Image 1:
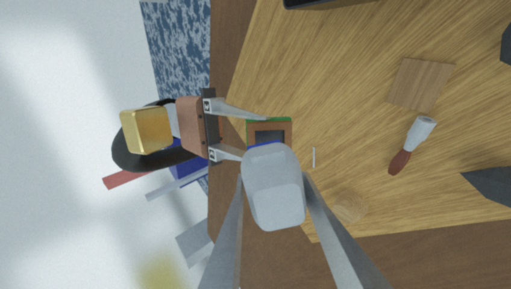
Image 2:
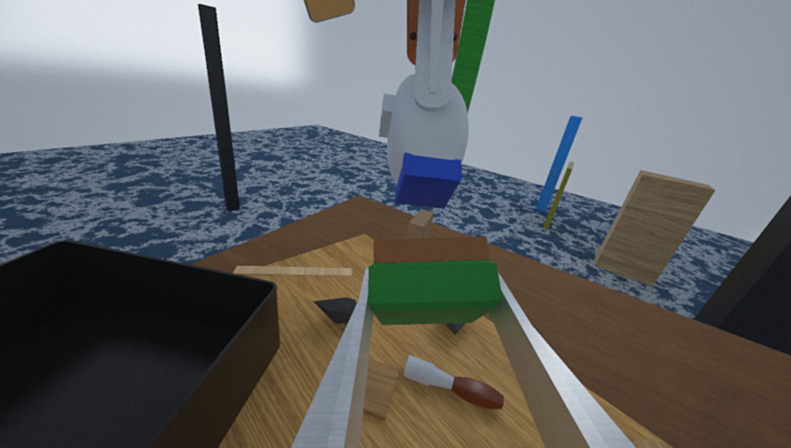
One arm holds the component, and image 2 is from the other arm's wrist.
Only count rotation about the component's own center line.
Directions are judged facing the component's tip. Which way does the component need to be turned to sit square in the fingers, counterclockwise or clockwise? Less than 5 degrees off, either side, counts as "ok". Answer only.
Counterclockwise
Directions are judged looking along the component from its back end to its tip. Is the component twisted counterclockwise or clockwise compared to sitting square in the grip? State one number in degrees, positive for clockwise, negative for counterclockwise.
-10
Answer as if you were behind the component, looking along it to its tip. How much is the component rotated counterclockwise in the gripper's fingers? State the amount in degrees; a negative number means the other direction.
10
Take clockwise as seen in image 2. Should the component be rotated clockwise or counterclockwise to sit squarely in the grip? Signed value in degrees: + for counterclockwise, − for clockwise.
10
